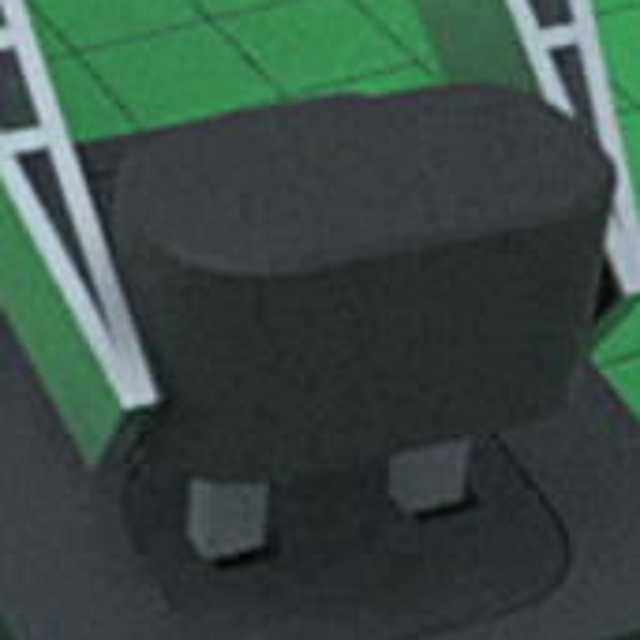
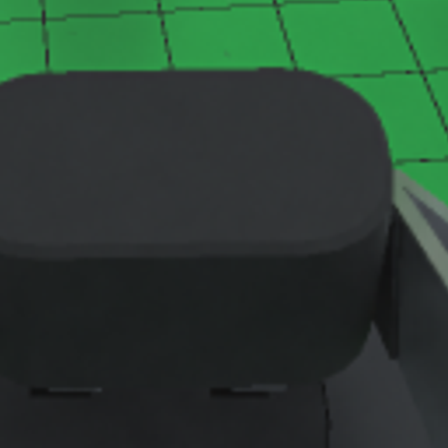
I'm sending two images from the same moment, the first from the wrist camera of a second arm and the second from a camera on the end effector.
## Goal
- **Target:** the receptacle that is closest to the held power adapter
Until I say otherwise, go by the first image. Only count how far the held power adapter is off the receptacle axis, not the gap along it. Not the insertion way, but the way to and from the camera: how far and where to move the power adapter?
0.8 mm farther from the camera
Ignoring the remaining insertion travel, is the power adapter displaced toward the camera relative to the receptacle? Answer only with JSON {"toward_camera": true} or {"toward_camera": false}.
{"toward_camera": true}
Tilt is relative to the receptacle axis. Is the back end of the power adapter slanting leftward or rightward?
It slants leftward.
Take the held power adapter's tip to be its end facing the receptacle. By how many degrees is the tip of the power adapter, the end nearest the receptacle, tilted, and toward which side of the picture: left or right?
2° to the right
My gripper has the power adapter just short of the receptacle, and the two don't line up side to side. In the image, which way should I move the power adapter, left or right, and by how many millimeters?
Right, 1.8 mm
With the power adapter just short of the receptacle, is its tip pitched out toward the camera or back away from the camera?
Out toward the camera
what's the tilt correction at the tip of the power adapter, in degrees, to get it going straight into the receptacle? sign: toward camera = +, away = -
-5°
